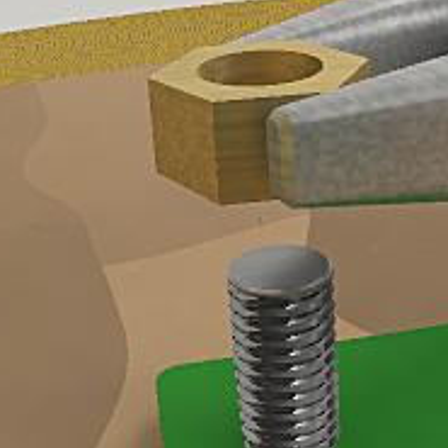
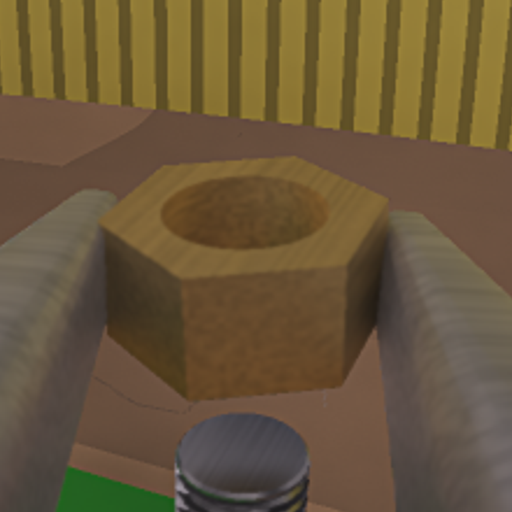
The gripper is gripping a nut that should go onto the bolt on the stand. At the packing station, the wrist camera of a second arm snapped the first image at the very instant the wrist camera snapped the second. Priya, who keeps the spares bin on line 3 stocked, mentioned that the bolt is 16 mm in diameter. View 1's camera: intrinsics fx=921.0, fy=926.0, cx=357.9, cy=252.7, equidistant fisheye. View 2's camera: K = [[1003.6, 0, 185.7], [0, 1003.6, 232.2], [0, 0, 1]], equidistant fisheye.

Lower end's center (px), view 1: (264, 162)
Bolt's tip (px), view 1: (278, 266)
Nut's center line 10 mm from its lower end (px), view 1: (260, 93)
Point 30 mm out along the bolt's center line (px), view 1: (266, 62)
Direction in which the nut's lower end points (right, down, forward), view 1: [0.00, 0.88, 0.47]
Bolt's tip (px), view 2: (243, 451)
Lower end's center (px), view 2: (247, 326)
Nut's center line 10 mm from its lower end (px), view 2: (245, 242)
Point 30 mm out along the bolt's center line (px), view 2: (250, 213)
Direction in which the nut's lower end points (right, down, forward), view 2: [0.05, 0.89, 0.45]
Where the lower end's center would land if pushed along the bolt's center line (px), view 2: (243, 444)
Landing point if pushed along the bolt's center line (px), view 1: (271, 268)
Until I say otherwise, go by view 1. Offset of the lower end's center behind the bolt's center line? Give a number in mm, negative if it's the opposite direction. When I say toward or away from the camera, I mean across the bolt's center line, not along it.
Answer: -0.6
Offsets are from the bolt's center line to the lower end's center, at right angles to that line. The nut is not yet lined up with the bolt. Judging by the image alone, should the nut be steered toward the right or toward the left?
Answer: Toward the right
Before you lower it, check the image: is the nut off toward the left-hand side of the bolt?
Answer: Yes
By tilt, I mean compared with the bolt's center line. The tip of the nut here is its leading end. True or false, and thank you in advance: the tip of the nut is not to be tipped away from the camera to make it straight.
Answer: True
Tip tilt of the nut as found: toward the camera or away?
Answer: As found, the tip is tilted 2.2° away from the camera.
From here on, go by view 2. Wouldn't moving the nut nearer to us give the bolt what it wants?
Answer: Yes
